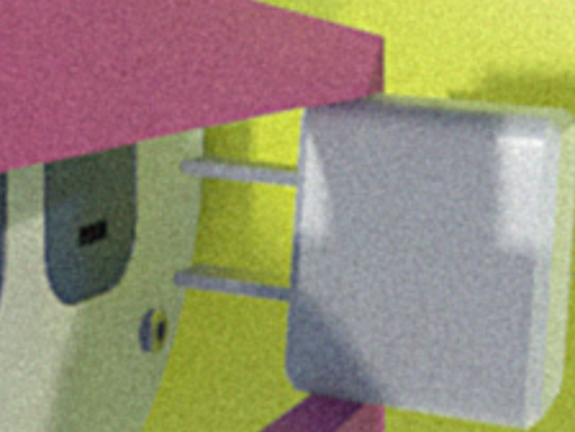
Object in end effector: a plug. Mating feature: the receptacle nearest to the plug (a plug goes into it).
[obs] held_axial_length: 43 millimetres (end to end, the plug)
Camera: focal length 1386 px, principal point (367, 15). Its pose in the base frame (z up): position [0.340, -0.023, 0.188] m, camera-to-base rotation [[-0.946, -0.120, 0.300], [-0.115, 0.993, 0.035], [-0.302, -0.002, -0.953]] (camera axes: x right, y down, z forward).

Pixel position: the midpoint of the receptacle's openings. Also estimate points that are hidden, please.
(93, 180)

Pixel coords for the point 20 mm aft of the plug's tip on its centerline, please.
(352, 239)

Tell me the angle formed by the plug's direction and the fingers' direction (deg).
90

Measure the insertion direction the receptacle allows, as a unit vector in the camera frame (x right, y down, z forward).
[-0.95, 0.00, 0.30]

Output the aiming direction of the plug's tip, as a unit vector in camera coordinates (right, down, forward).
[-0.95, -0.07, 0.30]

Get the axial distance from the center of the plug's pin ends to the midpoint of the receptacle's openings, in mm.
14.8

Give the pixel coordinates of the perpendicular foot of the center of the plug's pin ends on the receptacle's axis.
(204, 185)

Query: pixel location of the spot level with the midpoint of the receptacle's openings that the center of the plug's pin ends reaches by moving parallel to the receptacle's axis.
(73, 213)

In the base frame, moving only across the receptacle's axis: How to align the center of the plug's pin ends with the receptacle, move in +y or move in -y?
-y

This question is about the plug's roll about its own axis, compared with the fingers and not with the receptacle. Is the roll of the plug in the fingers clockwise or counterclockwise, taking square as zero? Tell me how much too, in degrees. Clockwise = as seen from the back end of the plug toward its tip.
0 degrees

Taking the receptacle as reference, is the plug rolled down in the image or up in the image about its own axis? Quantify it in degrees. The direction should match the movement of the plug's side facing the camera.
0 degrees

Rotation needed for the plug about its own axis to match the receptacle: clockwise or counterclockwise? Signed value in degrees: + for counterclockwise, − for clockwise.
0

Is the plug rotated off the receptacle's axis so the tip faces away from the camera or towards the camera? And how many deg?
1 degree towards

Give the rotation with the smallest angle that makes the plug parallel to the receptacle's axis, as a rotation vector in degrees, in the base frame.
[0, 0, 4]

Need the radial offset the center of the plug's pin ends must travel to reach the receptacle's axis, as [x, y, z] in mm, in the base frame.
[0.4, -3.3, -4.7]

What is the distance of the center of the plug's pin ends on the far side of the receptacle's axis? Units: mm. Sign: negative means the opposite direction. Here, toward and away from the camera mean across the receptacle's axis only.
-4.2

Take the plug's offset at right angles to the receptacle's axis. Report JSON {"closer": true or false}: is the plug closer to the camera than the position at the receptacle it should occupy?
{"closer": true}

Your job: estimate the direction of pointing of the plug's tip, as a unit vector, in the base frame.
[1.00, 0.05, 0.00]

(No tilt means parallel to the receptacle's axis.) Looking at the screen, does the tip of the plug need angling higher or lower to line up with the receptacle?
Lower

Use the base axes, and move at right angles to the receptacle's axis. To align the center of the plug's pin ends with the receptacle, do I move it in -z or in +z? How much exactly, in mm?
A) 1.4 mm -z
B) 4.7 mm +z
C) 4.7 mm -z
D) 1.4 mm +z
C
